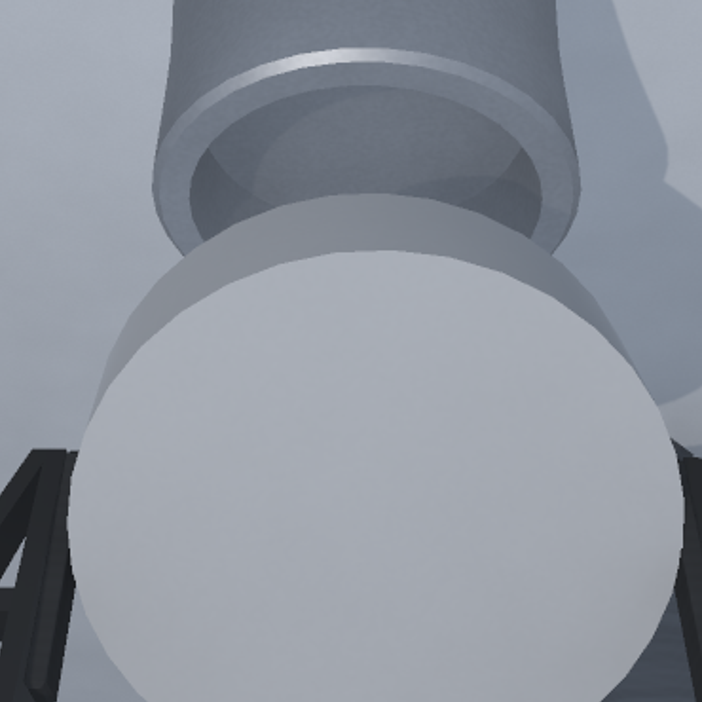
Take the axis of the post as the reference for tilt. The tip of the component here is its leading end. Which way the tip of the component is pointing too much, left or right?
It points too much to the left.
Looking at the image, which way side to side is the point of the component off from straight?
Left
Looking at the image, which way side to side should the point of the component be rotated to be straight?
Right
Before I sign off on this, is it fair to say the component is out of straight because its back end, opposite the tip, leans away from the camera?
No
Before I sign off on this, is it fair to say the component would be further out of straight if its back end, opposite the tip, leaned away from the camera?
No
